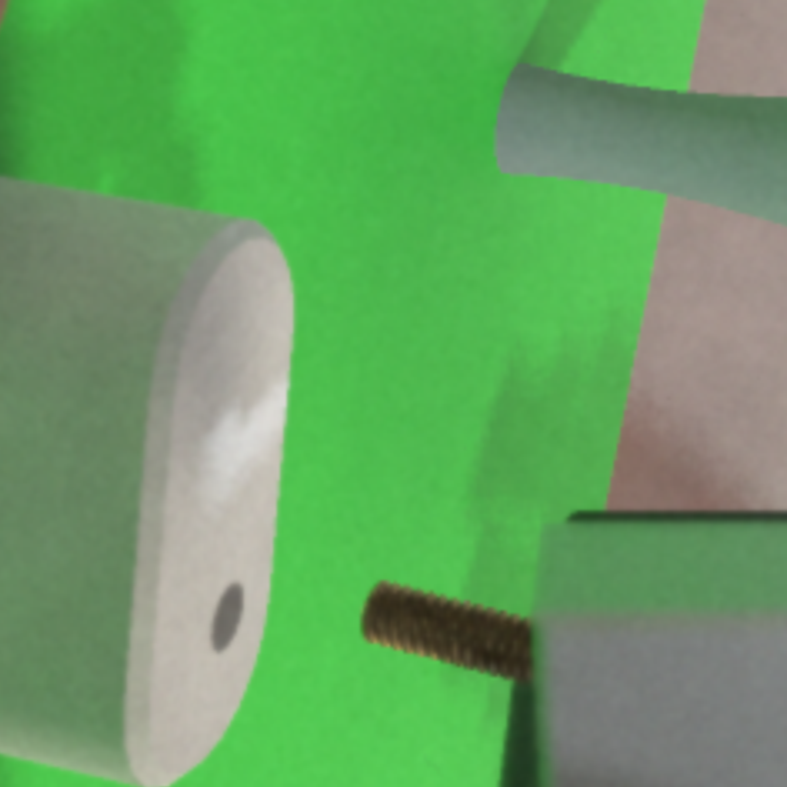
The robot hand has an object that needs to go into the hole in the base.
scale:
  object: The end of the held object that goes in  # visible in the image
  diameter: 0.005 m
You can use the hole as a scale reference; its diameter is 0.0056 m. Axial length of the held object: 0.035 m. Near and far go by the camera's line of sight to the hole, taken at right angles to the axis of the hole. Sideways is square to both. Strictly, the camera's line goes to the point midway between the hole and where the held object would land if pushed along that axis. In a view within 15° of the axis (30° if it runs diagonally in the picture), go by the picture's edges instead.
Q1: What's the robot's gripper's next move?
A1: Tilt the object's back end 3° up in the image and 6° farther from the camera, pivoting on its tip. Shift the object 3 mm down in the image and 1 mm farther from the camera. Then guide it straight in.
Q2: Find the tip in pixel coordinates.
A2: (374, 610)
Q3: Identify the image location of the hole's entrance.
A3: (227, 617)
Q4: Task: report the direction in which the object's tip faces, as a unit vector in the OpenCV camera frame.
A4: [-0.94, -0.15, 0.30]
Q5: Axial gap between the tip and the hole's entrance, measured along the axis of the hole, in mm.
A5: 12 mm
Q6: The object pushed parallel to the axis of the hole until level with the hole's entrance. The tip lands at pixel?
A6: (231, 579)
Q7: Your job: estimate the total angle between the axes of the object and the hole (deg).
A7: 7
